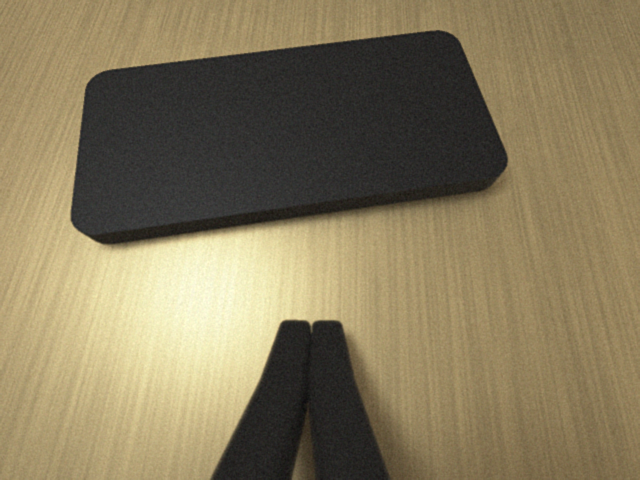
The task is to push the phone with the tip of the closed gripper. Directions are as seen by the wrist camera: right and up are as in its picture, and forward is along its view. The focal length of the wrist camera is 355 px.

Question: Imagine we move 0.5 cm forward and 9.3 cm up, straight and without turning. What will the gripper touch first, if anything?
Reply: Nothing

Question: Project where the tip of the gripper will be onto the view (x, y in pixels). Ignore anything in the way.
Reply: (310, 2)

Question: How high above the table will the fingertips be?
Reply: 3.5 cm
